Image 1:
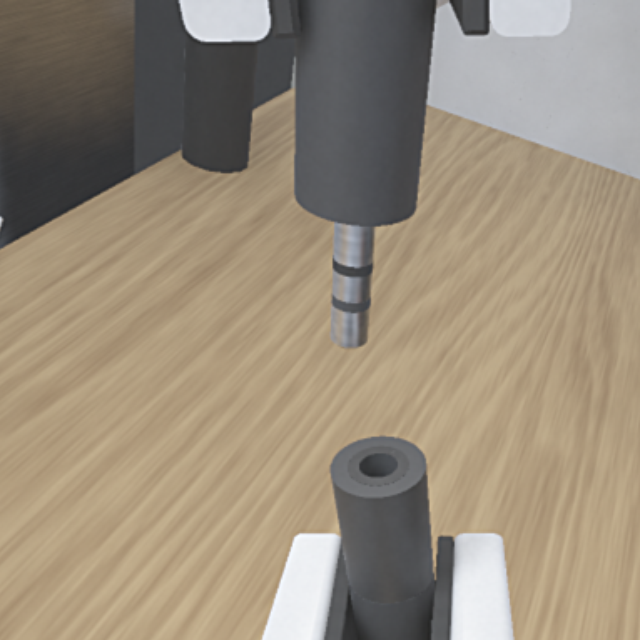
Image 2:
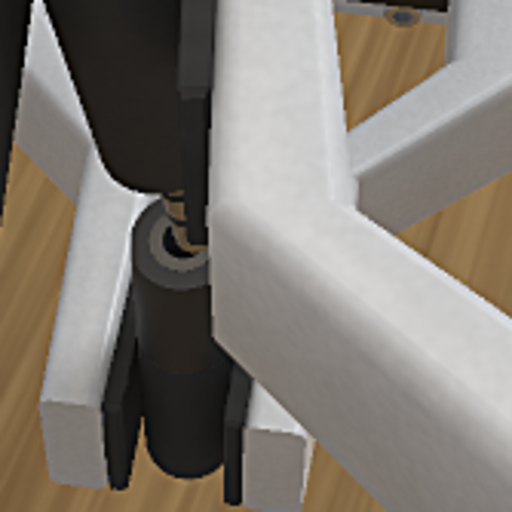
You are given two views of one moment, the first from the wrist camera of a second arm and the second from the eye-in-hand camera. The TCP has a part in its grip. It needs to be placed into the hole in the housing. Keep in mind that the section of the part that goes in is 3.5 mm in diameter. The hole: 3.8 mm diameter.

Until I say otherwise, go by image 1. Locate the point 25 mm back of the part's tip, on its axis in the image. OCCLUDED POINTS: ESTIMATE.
x=363, y=59
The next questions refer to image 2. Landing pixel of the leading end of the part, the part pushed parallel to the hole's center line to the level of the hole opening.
x=199, y=302
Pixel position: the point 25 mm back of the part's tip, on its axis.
x=137, y=43
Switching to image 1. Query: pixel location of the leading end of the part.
x=348, y=342
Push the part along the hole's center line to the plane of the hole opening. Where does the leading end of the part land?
x=360, y=430
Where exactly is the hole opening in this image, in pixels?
x=378, y=465
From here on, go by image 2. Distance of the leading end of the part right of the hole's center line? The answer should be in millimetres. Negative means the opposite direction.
1.2
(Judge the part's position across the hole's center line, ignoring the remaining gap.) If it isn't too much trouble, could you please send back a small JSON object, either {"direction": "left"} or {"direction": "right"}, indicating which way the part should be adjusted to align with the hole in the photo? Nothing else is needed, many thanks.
{"direction": "left"}
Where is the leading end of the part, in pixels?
x=197, y=236
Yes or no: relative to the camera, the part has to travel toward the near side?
No
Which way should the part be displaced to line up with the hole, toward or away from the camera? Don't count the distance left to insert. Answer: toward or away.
away
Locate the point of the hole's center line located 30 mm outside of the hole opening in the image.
x=176, y=24
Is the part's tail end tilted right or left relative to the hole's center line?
Left
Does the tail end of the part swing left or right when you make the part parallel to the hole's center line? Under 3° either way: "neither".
Right
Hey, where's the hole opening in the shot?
x=183, y=239
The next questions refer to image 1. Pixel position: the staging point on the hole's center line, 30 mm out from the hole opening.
x=342, y=157
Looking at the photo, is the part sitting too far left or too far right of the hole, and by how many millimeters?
Too far left, 1.3 mm
